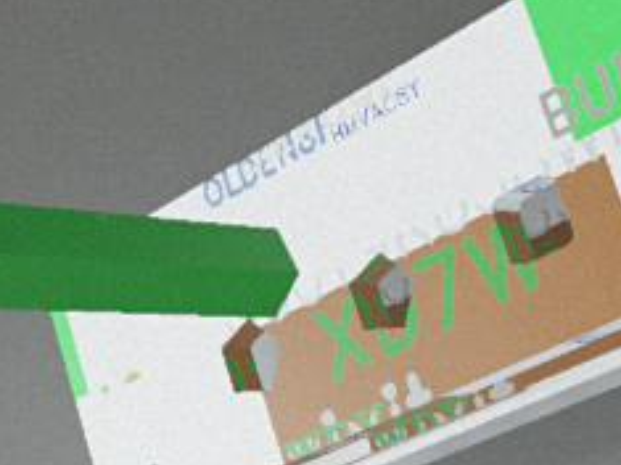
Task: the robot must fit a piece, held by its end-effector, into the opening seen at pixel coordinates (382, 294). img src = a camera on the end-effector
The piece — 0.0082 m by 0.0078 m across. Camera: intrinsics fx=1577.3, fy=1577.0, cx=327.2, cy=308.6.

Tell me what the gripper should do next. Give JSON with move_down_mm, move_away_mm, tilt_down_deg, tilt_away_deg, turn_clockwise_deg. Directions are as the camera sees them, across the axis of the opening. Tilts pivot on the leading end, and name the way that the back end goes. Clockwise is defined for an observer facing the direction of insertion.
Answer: {"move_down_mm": 1.9, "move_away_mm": 10.1, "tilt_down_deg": 2, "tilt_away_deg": -7, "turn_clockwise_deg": -22}
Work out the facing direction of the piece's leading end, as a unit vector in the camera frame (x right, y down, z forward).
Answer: [0.70, 0.03, 0.72]
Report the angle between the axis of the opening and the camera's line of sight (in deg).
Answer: 35°
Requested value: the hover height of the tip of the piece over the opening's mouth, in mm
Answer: 32.7 mm
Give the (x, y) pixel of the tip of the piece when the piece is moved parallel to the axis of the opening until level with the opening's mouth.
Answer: [459, 277]
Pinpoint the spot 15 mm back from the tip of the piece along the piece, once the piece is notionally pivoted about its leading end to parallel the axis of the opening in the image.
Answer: [153, 271]
